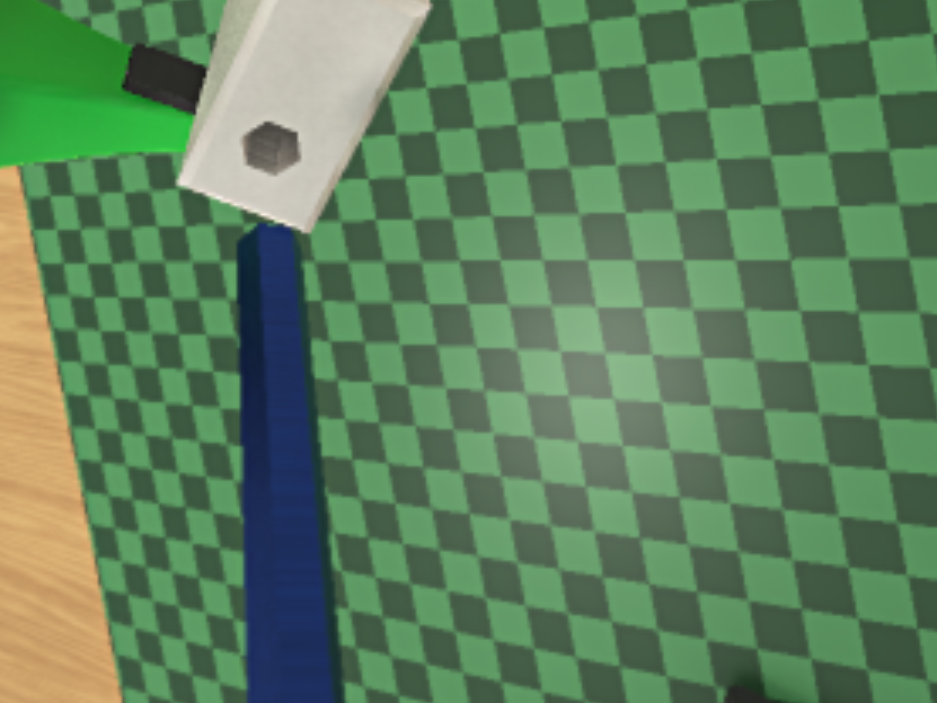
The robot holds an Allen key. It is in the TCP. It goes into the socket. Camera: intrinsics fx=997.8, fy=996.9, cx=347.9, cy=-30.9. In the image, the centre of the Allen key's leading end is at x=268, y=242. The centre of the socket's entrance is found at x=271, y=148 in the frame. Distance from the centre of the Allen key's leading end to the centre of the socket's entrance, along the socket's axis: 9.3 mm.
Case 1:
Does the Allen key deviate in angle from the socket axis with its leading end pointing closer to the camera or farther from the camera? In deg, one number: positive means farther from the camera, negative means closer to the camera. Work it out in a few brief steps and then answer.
If it were straight, the Allen key would be seen about 38° from end-on
It's seen about 46° from end-on
Its back end leans 46 - 38 = 8° farther from the camera, so its leading end points closer to the camera
Answer: -8

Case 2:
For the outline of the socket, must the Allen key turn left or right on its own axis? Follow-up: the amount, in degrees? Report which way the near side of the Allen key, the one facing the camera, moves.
Right, 12°

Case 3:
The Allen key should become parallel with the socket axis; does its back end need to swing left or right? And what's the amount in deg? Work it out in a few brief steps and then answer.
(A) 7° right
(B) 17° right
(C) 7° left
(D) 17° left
Leading end at x=268, y=242
30 mm back along its center line: x=290, y=587
If it were straight, that would be at x=234, y=544
The difference has a component of 61.4 px right
At about 15.67 px/mm, that's 61.4 / 15.67 = 3.9 mm
Its back end leans asin(3.9 / 30) = 7° that way, so its leading end points left
Answer: C

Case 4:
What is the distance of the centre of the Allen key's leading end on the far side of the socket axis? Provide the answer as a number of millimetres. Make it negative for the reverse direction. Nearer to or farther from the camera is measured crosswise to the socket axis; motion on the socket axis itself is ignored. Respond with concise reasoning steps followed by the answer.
Leading end at x=268, y=242, socket at x=271, y=148
Gap along the axis ≈ 9.3 mm
Pushed straight in, it lands at x=275, y=182
Its miss has a component of 33.5 px farther from the camera
Scale that way ≈ 8.63 px/mm
Offset = 33.5 / 8.63 = 3.9 mm
Answer: 3.9
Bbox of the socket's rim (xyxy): [241, 122, 300, 174]
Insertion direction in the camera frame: [0.00, -0.38, 0.93]
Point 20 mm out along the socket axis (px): x=253, y=286
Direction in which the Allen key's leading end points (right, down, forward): [-0.11, -0.52, 0.85]
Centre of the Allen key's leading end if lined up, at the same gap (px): x=264, y=205
